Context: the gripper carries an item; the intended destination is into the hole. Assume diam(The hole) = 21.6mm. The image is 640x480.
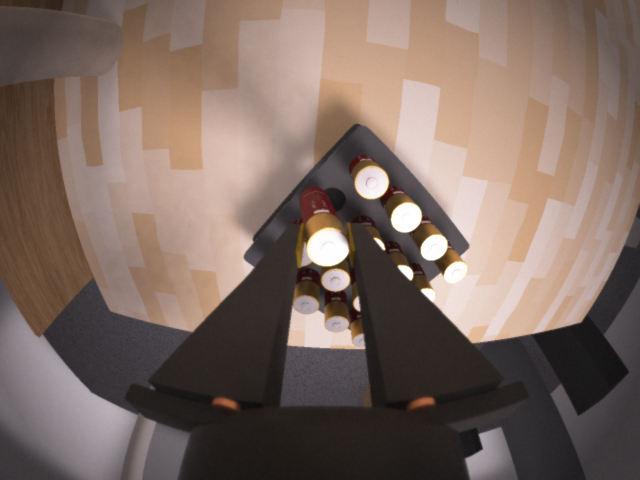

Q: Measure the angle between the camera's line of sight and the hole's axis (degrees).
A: 20°
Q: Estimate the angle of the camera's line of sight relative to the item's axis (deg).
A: 20°
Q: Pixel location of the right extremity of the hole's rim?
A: (346, 201)
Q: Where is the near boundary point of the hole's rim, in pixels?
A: (332, 187)
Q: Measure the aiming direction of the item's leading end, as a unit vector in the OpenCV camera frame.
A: [-0.12, -0.46, 0.88]
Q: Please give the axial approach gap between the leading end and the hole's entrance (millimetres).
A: 9.4 mm
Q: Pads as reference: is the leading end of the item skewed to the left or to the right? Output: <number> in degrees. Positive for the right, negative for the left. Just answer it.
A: -8
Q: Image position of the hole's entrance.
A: (332, 201)
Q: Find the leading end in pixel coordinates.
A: (313, 200)
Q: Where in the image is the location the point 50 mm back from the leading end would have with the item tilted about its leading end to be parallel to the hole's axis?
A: (310, 231)
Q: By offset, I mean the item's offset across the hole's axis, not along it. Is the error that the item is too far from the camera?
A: No
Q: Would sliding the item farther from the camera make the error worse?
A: No
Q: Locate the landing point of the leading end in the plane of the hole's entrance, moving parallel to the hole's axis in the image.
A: (314, 196)
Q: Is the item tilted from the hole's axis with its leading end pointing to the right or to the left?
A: left
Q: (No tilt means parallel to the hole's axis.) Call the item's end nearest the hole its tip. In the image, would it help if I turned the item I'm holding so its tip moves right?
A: Yes
